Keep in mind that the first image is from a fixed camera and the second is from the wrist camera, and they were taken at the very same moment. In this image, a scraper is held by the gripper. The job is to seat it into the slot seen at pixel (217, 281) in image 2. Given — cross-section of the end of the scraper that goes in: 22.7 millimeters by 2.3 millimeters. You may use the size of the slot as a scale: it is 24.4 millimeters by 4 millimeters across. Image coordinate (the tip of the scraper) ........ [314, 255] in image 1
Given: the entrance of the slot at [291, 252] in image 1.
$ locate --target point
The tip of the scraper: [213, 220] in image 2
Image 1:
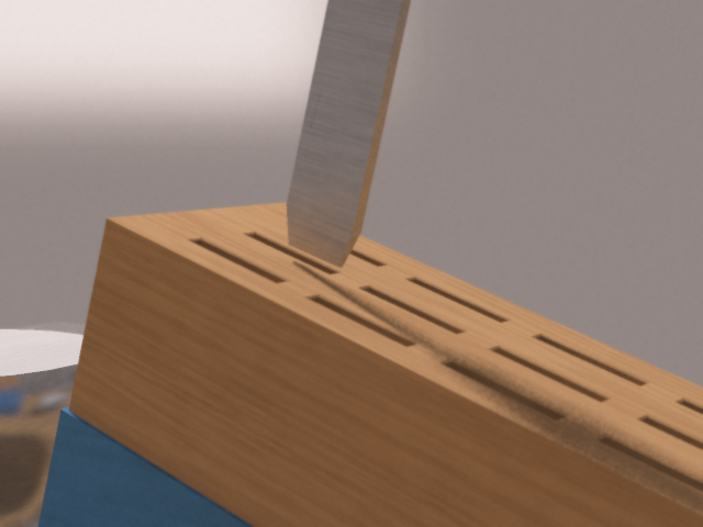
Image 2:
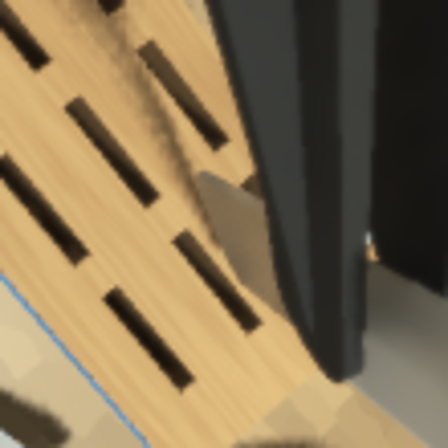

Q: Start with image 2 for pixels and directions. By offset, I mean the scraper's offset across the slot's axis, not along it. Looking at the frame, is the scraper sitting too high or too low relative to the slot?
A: Too high
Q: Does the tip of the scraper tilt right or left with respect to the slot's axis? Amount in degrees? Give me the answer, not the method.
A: 0°
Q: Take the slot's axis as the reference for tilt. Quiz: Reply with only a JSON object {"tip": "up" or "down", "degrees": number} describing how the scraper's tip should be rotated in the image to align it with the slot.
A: {"tip": "down", "degrees": 6}
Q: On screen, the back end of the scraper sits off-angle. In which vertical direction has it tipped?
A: Down
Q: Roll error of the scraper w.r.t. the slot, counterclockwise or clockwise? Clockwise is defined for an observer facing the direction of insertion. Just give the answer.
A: clockwise
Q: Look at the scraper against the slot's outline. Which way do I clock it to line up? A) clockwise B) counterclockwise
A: B
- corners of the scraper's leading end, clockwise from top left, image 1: [288, 244], [292, 245], [342, 267], [338, 267]
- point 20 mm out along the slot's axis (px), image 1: [313, 164]
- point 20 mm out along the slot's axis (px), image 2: [241, 290]
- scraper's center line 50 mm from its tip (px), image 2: [282, 267]
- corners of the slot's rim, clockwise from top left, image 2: [171, 240], [187, 227], [262, 321], [247, 334]
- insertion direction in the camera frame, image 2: [-0.32, -0.11, 0.94]
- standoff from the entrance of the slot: 3.8 mm
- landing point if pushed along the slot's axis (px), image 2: [209, 220]
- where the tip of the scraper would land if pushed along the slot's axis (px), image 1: [310, 273]
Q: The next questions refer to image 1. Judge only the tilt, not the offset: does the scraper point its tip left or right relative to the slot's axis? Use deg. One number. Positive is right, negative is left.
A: 2
